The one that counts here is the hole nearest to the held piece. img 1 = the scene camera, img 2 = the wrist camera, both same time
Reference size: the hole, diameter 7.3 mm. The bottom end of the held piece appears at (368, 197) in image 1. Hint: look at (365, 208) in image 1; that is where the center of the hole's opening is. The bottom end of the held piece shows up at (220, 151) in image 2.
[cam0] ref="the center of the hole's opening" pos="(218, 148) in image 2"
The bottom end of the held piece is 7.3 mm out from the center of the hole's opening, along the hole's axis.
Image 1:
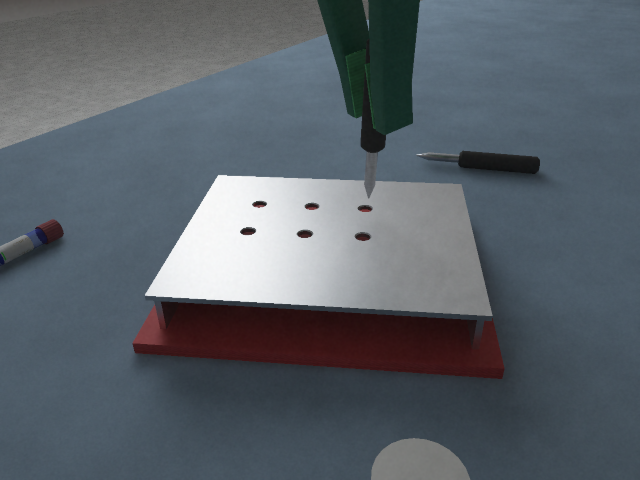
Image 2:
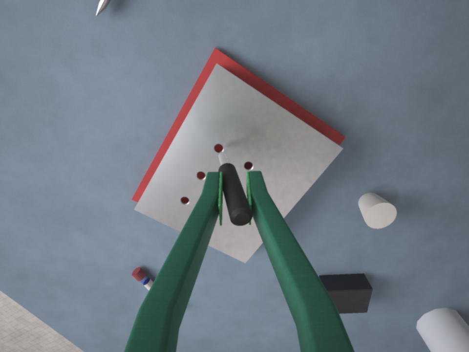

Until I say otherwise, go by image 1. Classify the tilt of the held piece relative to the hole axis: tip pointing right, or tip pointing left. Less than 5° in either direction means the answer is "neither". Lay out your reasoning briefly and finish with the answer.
Tip at (368, 197)
30 mm back along its center line: (372, 149)
If it were straight, that would be at (370, 145)
The difference has a component of 1.9 px right
At about 2.0 px/mm, that's 1.9 / 2.0 = 1.0 mm
Its back end leans asin(1.0 / 30) = 2° that way, so its tip points left
Answer: neither

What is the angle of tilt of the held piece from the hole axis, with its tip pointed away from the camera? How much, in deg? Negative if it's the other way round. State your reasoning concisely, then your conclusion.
If it were straight, the held piece would be seen about 63° from end-on
It's seen about 53° from end-on
Its back end leans 63 - 53 = 10° towards the camera, so its tip points away from the camera
Answer: 10

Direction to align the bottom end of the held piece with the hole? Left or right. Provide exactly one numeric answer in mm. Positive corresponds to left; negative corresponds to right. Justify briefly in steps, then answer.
Tip at (368, 197), hole at (365, 208)
Gap along the axis ≈ 7.3 mm
Pushed straight in, it lands at (368, 209)
Its miss has a component of 2.8 px right
Scale that way ≈ 1.85 px/mm
Offset = 2.8 / 1.85 = 1.5 mm
Answer: 1.5
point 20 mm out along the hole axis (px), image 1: (366, 174)
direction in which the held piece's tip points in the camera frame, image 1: [0.00, 0.75, 0.67]
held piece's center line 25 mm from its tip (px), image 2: (225, 165)
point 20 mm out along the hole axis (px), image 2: (217, 158)
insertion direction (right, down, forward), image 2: [-0.01, -0.44, 0.90]
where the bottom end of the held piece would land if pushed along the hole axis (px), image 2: (221, 148)
